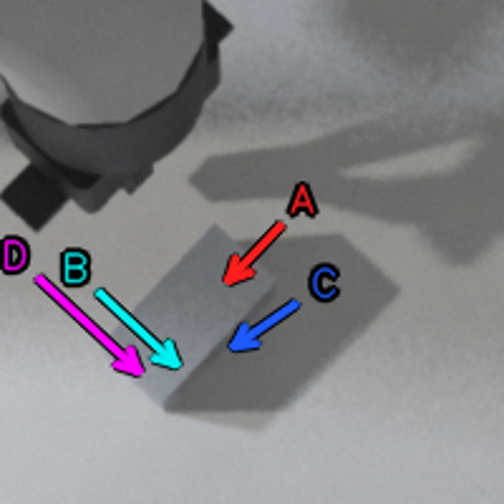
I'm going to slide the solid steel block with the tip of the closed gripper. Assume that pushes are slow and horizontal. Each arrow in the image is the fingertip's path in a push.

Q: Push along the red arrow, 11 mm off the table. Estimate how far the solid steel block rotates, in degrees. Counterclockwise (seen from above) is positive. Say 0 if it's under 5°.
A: 0
